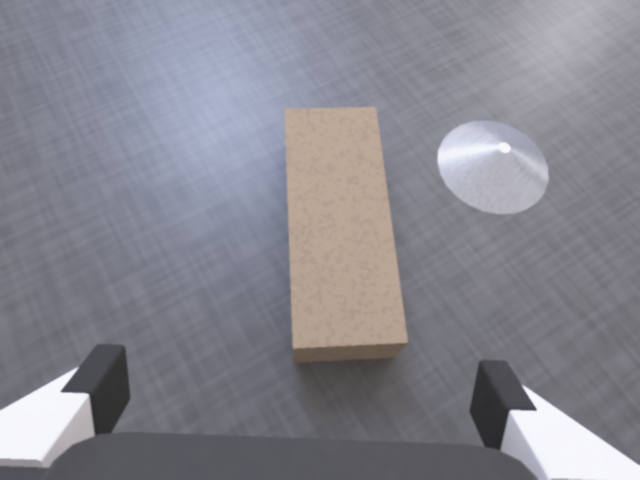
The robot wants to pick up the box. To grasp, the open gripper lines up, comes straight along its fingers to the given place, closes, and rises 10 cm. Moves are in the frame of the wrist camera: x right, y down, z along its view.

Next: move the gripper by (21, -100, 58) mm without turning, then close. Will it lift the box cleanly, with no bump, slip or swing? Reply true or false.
false
